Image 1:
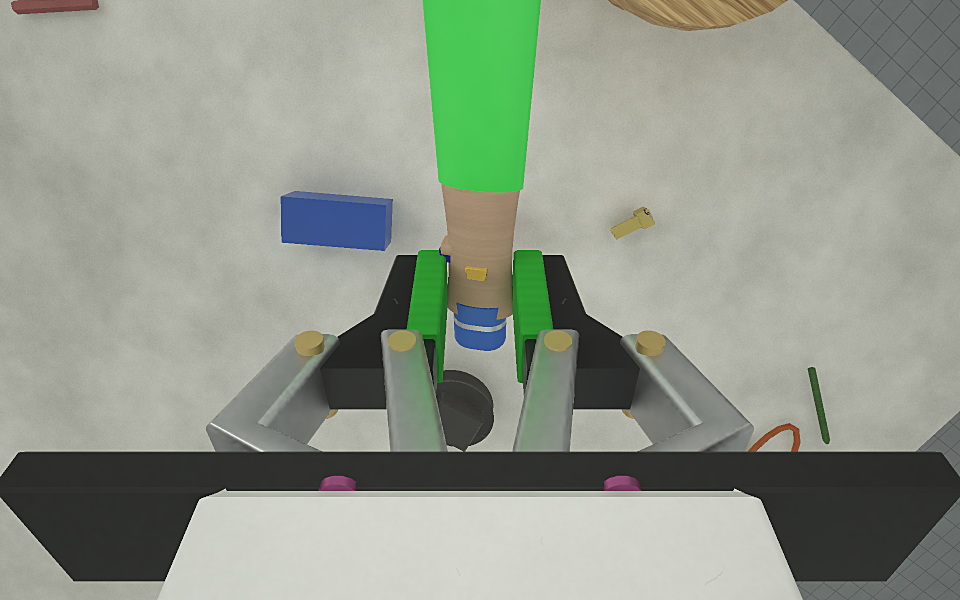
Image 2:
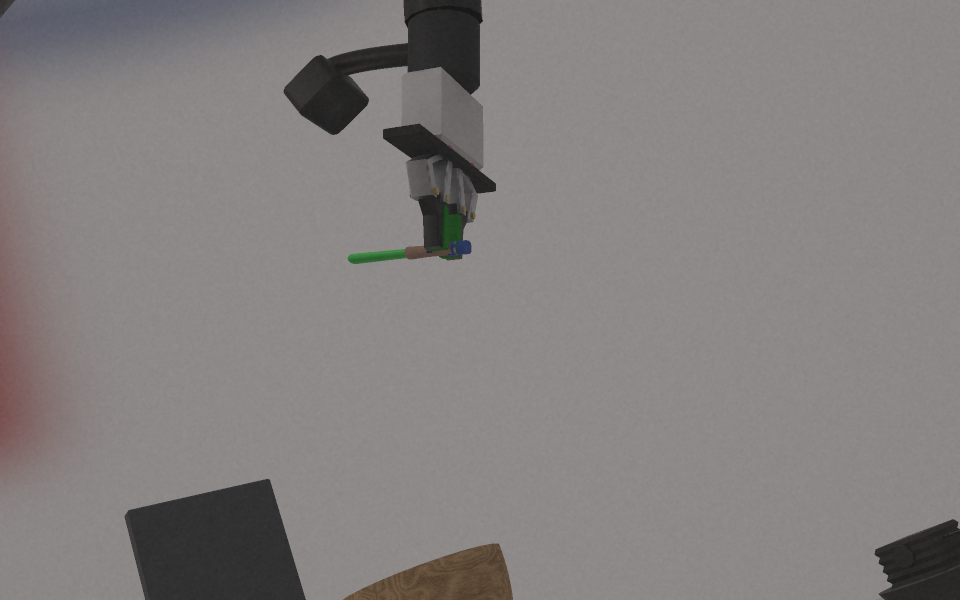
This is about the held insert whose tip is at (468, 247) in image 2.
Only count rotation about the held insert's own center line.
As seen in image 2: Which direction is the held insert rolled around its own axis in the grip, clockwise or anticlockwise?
Anticlockwise
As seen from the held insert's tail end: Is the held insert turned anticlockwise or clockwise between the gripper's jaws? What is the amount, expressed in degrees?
Clockwise, 12°
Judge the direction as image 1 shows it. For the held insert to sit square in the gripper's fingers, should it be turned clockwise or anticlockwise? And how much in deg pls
Anticlockwise, 12°
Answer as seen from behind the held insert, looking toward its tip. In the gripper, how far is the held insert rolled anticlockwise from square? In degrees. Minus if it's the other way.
-12
